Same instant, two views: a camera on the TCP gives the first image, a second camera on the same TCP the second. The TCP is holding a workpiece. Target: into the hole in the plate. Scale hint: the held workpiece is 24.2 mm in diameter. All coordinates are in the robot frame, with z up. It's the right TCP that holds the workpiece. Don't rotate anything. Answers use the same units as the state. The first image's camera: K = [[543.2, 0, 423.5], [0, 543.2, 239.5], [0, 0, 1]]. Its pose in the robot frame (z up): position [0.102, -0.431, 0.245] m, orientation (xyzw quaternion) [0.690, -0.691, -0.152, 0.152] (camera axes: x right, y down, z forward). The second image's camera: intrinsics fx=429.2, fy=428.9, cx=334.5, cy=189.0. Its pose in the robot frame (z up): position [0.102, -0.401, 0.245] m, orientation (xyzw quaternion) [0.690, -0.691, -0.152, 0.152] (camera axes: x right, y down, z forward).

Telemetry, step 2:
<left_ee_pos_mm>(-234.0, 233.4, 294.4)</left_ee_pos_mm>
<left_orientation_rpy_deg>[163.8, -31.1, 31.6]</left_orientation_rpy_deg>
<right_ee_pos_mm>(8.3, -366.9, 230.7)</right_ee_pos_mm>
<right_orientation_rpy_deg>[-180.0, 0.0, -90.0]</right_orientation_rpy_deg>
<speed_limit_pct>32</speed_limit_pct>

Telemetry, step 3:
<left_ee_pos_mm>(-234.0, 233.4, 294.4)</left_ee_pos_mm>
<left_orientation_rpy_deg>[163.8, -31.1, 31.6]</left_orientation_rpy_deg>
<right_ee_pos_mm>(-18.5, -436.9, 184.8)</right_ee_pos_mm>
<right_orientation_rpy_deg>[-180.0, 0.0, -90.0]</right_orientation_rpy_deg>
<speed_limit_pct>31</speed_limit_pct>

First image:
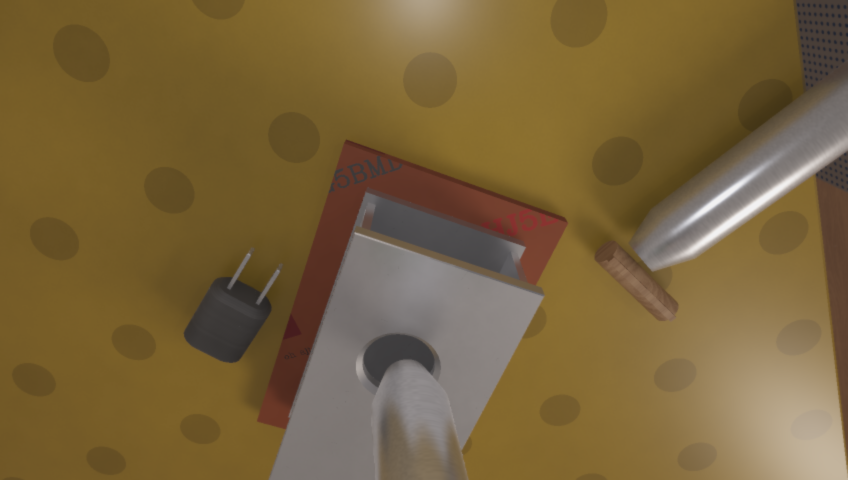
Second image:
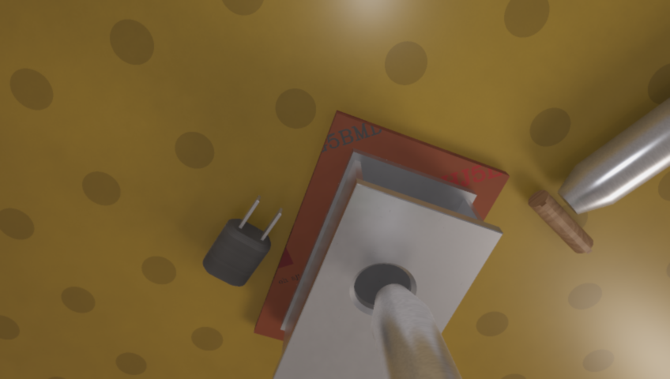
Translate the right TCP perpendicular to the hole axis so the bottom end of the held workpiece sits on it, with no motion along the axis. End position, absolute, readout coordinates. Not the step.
(-21.7, -434.2, 184.8)

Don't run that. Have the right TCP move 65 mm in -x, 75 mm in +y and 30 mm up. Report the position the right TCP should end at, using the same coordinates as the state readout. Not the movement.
(-83.5, -361.9, 214.8)
